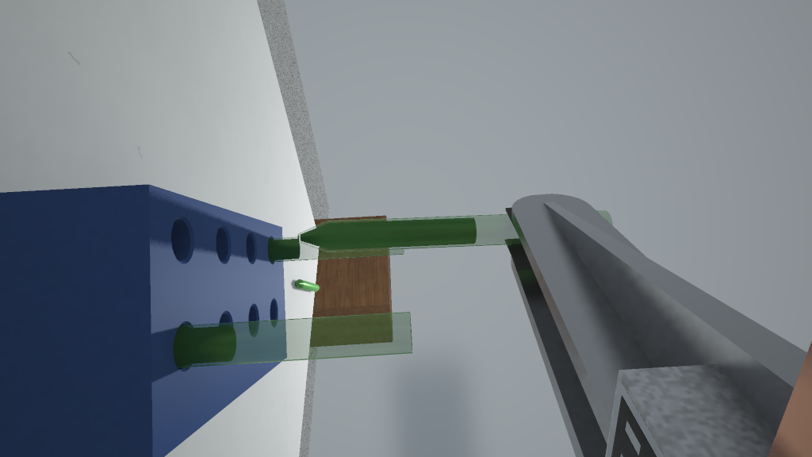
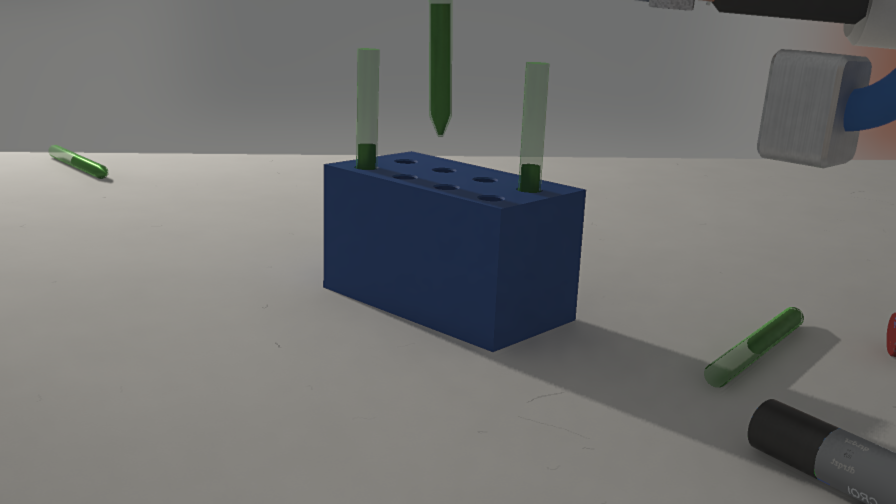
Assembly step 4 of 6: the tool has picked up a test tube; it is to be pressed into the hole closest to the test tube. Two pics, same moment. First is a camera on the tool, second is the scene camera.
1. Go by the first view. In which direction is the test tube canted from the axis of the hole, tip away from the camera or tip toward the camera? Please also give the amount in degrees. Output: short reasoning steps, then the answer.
If it were straight, the test tube would be seen about 78° from end-on
It's seen about 81° from end-on
Its tail end leans 81 - 78 = 3° away from the camera, so its tip points toward the camera
So: Toward, 3°
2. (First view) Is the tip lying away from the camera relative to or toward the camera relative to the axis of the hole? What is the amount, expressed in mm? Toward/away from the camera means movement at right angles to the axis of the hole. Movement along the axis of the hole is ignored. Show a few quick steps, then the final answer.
The first view: tip at (298, 237), hole at (223, 244)
The second view: tip at (440, 136), hole at (446, 187)
Let g be the gap along the axis, d the offset away from the first view's camera, and s the offset downward in the first view
s ≈ -0.8 mm
In the first view it looks 22.0 mm out along the axis: 0.93 g + 0.36 d = 22.0
In the second view it looks -3.4 mm across the axis (right is positive): -0.78 d + 0.63 s = -3.4
Solving: g = 22.2 mm, d = 3.7 mm
So: Away, 3.7 mm
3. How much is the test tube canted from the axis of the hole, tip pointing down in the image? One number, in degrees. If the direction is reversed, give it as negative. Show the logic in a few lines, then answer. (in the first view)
Tip at (298, 237)
50 mm back along its center line: (453, 231)
If it were straight, that would be at (455, 228)
The difference has a component of 2.7 px down in the image
At about 3.1 px/mm, that's 2.7 / 3.1 = 0.9 mm
Its tail end leans asin(0.9 / 50) = 1° that way, so its tip points up in the image
So: -1
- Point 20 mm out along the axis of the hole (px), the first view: (288, 240)
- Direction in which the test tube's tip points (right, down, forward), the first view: [-1.00, 0.04, -0.08]
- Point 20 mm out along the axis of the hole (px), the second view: (448, 142)
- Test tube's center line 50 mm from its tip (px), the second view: (440, 19)
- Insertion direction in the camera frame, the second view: [-0.04, 0.96, 0.28]
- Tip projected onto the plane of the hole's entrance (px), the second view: (438, 185)
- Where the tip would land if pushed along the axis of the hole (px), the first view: (228, 241)
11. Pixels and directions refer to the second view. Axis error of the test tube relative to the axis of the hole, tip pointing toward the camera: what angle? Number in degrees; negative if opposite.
3
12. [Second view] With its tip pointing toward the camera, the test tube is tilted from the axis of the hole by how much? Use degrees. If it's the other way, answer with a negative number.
3
